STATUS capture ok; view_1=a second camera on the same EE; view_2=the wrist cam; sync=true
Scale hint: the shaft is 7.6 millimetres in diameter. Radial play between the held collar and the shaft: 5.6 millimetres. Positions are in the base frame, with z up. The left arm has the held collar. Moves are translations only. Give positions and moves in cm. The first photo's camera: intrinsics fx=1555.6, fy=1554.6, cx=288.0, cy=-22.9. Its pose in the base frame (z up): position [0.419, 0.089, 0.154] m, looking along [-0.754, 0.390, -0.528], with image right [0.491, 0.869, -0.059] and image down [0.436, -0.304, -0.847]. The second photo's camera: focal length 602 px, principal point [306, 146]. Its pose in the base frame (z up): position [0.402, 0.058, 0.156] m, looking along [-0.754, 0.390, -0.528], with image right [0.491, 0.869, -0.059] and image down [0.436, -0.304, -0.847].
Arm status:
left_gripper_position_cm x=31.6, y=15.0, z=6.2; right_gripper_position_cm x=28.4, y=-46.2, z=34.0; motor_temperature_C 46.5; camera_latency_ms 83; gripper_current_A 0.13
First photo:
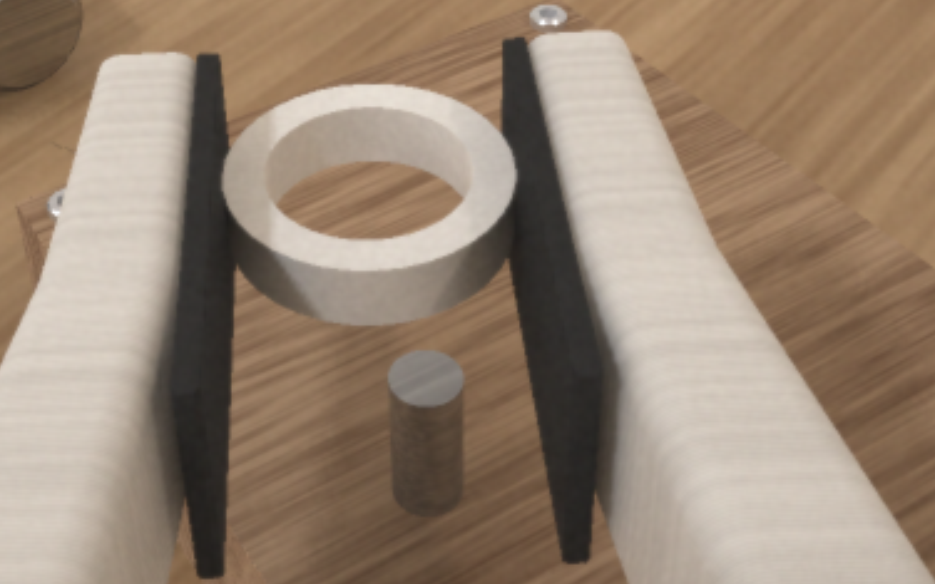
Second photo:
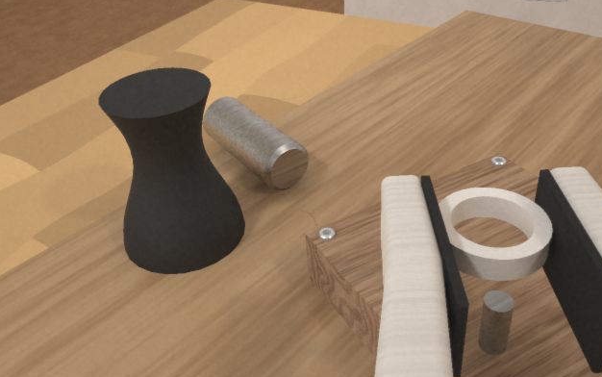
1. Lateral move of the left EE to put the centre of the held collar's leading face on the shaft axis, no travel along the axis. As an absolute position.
x=31.7, y=15.5, z=6.2
